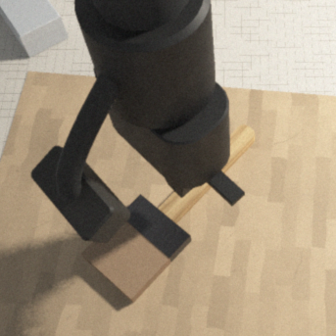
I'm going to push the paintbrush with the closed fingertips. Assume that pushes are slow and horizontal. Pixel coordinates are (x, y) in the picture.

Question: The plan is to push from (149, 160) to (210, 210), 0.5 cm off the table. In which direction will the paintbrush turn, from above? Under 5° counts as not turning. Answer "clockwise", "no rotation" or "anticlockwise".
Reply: clockwise
